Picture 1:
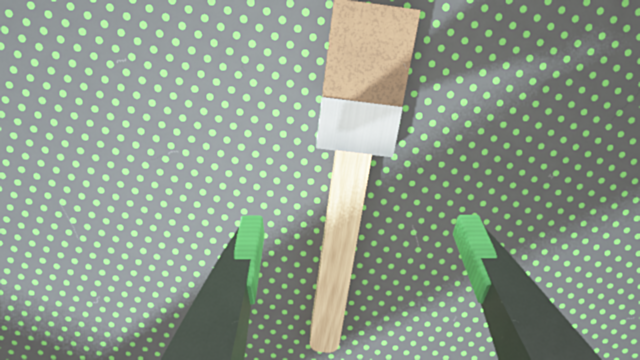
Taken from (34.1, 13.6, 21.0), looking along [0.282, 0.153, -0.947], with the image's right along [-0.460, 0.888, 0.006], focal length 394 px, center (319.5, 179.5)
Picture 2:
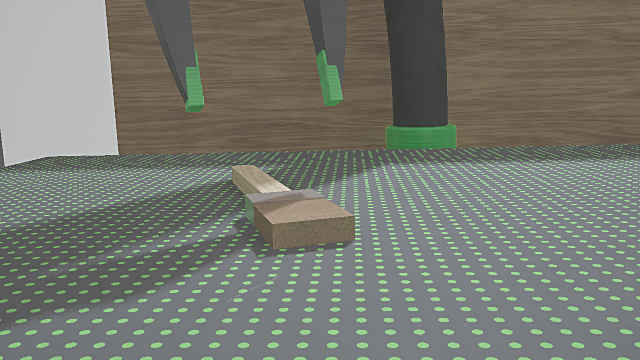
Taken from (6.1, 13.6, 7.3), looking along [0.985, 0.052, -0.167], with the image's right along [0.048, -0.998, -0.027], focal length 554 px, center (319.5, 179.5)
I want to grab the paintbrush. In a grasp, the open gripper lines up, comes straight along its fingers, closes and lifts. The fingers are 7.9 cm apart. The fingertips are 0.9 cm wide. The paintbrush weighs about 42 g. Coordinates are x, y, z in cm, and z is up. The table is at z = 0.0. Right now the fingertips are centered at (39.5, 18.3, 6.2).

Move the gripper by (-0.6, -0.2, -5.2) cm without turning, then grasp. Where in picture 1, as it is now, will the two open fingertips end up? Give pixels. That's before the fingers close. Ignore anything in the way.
(278, 173) and (426, 173)

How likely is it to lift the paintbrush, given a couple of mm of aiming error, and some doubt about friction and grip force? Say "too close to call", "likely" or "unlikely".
too close to call
